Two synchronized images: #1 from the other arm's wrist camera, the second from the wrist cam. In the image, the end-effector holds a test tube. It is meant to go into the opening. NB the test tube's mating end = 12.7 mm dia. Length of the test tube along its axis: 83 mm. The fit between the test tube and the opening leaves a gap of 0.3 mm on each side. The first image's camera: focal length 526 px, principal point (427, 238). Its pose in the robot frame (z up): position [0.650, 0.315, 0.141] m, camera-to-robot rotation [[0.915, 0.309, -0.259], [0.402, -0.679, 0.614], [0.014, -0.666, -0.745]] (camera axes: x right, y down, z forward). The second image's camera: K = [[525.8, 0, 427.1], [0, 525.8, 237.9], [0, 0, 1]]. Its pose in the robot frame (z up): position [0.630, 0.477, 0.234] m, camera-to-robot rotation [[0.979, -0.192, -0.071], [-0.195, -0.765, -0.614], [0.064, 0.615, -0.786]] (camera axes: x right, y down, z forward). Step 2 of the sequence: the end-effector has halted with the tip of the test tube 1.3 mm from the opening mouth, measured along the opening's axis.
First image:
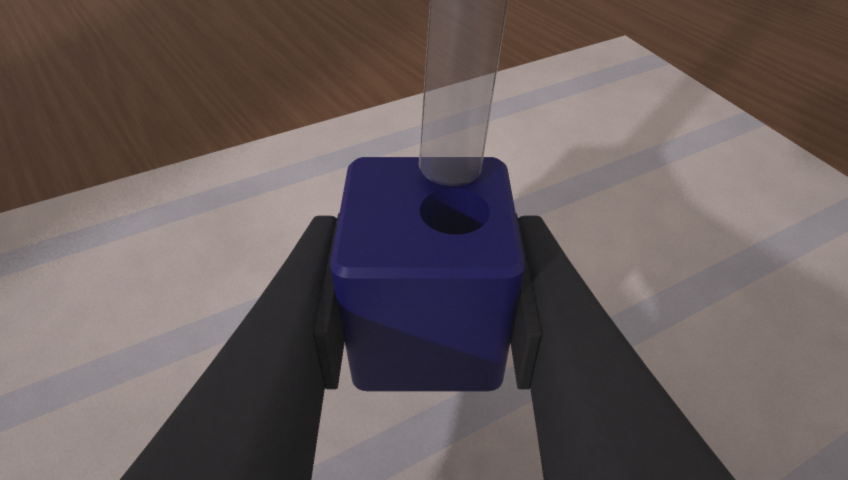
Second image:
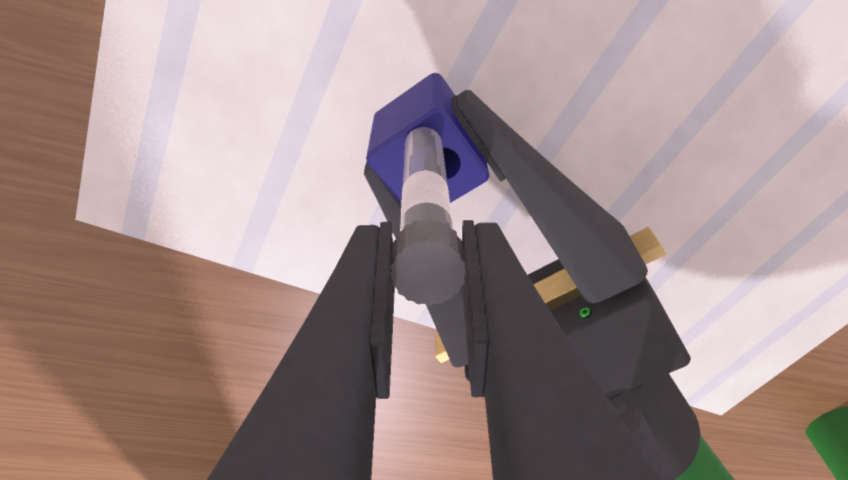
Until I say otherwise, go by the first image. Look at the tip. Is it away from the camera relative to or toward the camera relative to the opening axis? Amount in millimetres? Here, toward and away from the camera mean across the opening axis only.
away, 10.7 mm
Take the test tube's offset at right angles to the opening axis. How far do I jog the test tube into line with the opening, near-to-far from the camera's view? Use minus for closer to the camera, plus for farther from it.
-10.7 mm
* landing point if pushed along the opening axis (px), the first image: (449, 175)
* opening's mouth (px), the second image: (442, 164)
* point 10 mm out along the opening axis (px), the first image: (456, 167)
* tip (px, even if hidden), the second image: (423, 144)
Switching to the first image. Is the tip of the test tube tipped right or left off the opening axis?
left
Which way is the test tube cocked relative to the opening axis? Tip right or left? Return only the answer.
left
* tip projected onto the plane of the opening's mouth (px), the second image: (423, 142)
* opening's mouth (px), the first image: (454, 210)
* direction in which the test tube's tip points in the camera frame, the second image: [-0.02, -0.48, 0.88]
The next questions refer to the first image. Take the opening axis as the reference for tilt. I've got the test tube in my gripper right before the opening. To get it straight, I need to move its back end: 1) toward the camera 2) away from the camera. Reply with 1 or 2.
1
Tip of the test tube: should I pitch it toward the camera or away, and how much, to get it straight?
Away, 5°
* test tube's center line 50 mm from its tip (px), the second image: (425, 206)
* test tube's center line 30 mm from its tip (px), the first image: (467, 15)
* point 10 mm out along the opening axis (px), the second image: (443, 177)
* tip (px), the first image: (449, 170)
